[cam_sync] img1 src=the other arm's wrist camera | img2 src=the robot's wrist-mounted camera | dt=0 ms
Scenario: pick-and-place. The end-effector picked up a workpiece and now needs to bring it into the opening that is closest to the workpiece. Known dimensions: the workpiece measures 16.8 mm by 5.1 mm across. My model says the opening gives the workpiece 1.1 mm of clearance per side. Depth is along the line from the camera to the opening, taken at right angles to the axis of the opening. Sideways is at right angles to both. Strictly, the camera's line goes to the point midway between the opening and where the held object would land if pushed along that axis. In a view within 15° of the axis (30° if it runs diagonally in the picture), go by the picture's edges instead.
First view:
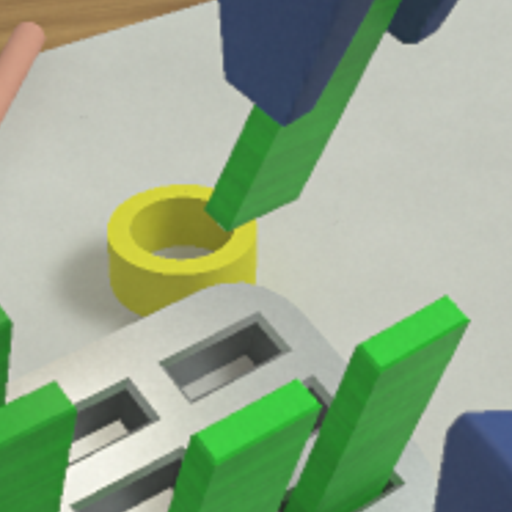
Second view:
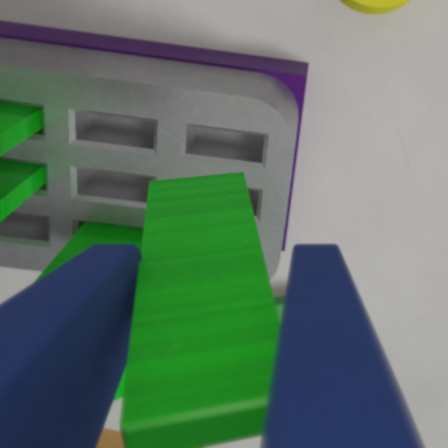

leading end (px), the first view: (250, 206)
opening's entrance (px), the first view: (225, 356)
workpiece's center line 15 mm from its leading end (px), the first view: (289, 130)
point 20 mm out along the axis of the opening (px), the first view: (248, 281)
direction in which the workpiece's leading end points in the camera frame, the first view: [-0.27, 0.73, 0.63]
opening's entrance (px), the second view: (223, 146)
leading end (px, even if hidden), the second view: (198, 187)
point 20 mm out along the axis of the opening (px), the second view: (207, 179)
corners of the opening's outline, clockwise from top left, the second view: (185, 127), (264, 137), (261, 164), (184, 154)
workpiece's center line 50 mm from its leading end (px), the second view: (211, 402)
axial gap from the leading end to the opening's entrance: 33 mm
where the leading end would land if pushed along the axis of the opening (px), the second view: (228, 130)
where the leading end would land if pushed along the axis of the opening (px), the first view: (214, 336)
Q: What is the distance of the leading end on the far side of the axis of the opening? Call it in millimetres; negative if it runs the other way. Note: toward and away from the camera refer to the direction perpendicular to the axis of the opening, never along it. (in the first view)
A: 3
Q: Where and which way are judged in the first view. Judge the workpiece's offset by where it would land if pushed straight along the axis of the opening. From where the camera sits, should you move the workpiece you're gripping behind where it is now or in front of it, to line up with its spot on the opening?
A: In front
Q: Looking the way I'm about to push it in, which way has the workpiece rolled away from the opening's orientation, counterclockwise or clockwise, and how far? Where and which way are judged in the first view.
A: Counterclockwise, 8°.
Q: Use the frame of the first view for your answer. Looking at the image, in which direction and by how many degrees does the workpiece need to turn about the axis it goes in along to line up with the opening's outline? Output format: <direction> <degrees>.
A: clockwise 8
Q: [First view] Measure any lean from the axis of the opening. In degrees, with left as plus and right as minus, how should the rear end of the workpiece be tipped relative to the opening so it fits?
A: +9°
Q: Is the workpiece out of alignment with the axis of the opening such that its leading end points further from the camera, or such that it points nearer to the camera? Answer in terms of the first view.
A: nearer
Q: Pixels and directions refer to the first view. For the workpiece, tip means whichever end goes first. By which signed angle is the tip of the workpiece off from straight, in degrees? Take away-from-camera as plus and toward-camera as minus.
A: -10°
